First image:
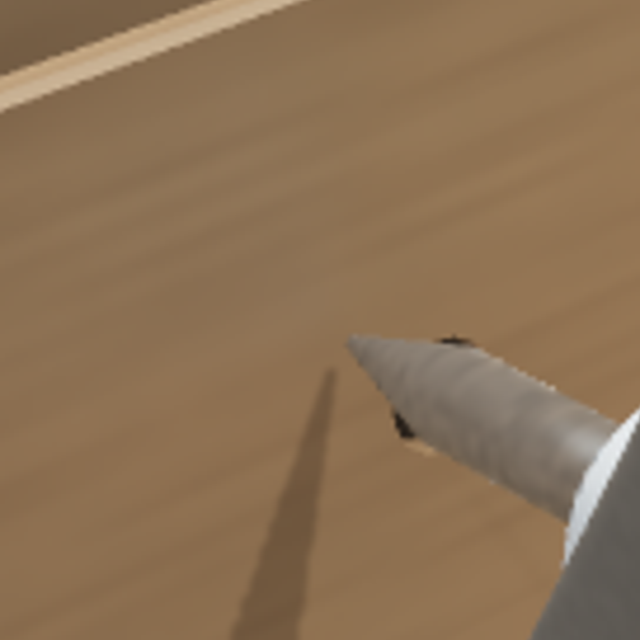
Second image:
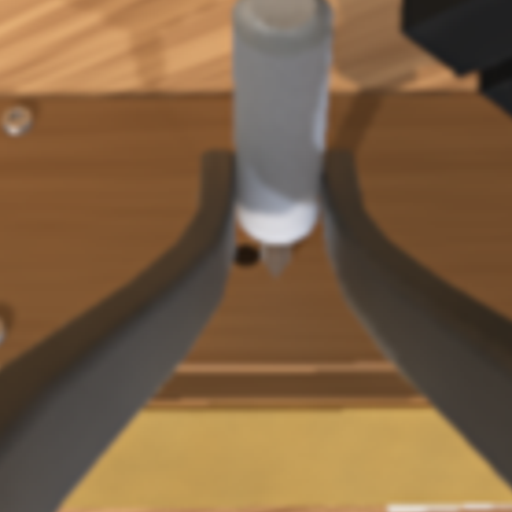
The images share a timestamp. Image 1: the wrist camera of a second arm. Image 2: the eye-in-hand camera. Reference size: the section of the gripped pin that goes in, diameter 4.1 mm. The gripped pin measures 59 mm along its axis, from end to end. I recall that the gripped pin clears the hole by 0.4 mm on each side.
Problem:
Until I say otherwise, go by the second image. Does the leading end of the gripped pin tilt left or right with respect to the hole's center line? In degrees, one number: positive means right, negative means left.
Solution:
0.0
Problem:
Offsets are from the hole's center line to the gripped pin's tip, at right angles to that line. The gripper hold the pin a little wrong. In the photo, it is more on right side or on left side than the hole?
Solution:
Right side
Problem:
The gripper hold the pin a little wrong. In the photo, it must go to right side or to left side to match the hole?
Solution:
Left side
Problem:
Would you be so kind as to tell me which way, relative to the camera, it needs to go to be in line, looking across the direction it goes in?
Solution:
Away from the camera
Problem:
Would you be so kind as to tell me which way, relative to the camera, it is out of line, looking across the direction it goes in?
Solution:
Toward the camera
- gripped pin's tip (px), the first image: x=352, y=342
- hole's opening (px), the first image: x=442, y=395
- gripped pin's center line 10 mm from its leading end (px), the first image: x=519, y=434
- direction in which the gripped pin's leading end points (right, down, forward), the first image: [-0.71, -0.41, 0.57]
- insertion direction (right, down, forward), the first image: [-0.71, -0.41, 0.57]
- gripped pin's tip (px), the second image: x=275, y=276
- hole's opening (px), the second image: x=245, y=252
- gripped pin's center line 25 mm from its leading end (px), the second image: x=278, y=183
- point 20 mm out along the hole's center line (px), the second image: x=244, y=178
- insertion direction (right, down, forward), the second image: [0.00, 0.56, 0.83]
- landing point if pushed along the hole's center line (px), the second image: x=275, y=278
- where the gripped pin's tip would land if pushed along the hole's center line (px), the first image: x=340, y=336
